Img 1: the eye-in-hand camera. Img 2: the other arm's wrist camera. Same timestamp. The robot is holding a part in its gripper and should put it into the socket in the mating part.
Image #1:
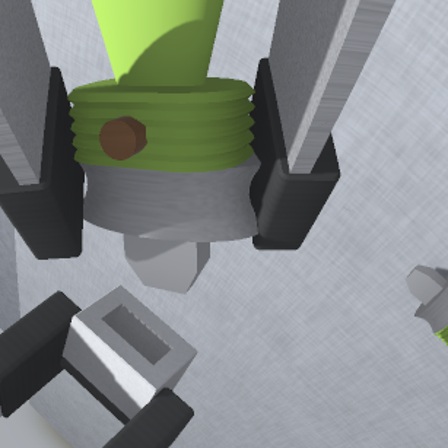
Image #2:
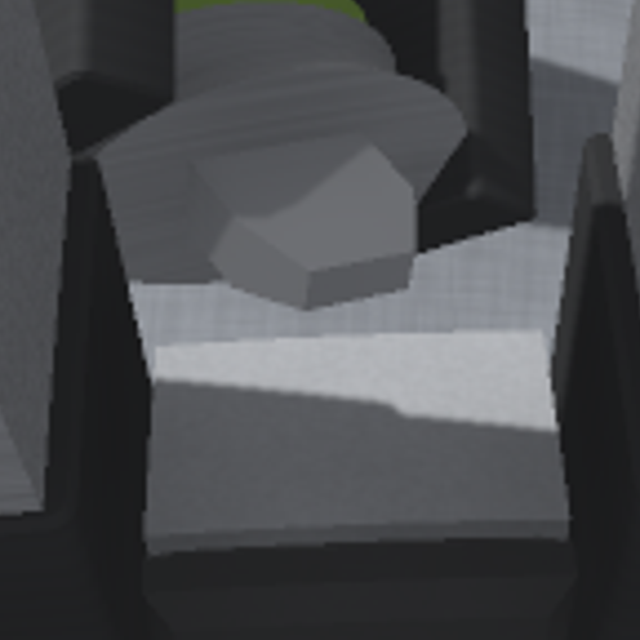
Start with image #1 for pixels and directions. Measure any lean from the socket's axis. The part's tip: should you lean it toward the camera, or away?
away
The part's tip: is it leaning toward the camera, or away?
toward
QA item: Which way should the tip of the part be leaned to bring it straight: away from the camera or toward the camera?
The tip should be leaned 10.6° away from the camera.
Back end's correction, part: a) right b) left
a
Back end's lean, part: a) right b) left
b
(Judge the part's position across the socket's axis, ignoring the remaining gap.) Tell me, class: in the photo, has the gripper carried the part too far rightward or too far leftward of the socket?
It has carried it too far rightward.
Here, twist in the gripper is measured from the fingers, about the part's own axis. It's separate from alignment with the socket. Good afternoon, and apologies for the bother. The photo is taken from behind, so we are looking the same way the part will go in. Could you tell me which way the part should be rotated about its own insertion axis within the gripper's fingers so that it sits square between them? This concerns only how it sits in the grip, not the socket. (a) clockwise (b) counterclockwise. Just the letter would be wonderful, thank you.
b
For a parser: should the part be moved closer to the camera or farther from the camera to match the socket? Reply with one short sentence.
It should be moved closer to the camera.
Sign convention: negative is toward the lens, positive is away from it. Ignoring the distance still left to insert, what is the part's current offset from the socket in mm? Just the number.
2
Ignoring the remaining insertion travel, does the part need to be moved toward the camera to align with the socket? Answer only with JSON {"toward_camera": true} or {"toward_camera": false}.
{"toward_camera": true}
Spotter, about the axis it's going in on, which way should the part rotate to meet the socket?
Clockwise
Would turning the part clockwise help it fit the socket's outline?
Yes.
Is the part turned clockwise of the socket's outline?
No.
